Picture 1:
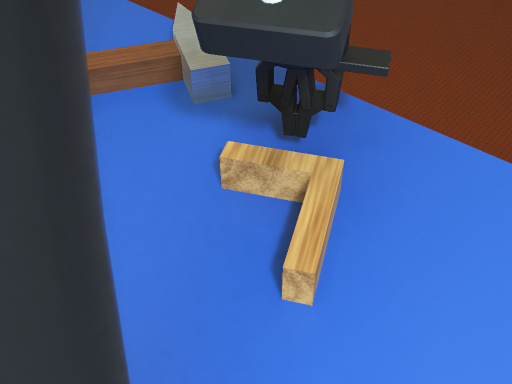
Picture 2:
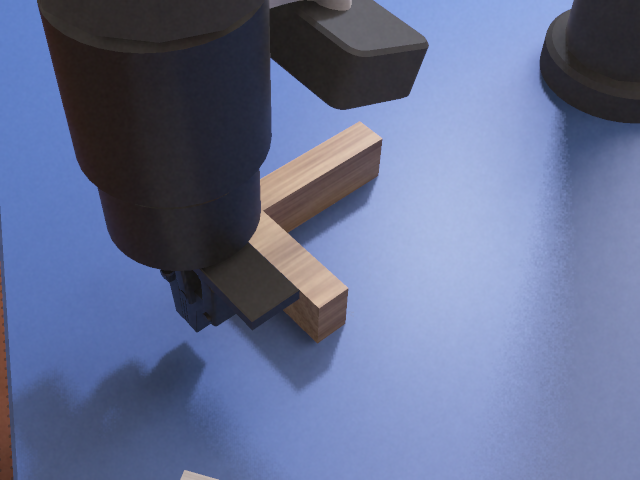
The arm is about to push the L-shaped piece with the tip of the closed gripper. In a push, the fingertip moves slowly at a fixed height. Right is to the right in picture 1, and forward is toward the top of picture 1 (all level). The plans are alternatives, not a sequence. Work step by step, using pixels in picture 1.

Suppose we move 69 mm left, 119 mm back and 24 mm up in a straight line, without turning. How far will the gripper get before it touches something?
Path of the gripper's tip: (296, 131) to (174, 234)
Height above the table: 15 mm to 39 mm
After 33 mm, a finger hits the L-shaped piece at (268, 155).
Answer: About 33 mm

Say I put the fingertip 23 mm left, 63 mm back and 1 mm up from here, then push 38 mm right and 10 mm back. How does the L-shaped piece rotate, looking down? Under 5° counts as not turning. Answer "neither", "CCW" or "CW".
Center of mass: (296, 203)
Path: (263, 193) to (327, 205)
Looking along the push, its line passes 1 mm left of the center of mass.
That leaves almost no lever to turn it.
Answer: neither

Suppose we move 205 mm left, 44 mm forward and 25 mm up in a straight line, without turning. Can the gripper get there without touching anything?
Path of the gripper's tip: (296, 131) to (7, 68)
Height above the table: 15 mm to 39 mm
Nothing is in the way.
Answer: Yes

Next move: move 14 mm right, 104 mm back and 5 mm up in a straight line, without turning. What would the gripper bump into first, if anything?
Path of the gripper's tip: (296, 131) to (332, 237)
Height above the table: 15 mm to 20 mm
After 34 mm, a finger hits the L-shaped piece at (301, 165).
Answer: The L-shaped piece

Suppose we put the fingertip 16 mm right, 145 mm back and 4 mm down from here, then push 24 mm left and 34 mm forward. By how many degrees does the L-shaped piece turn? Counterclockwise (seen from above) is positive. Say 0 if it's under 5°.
Center of mass: (296, 203)
Path: (342, 309) to (290, 258)
Looking along the push, its line passes 28 mm left of the center of mass.
Pushing on the left turns it clockwise.
Answer: -24
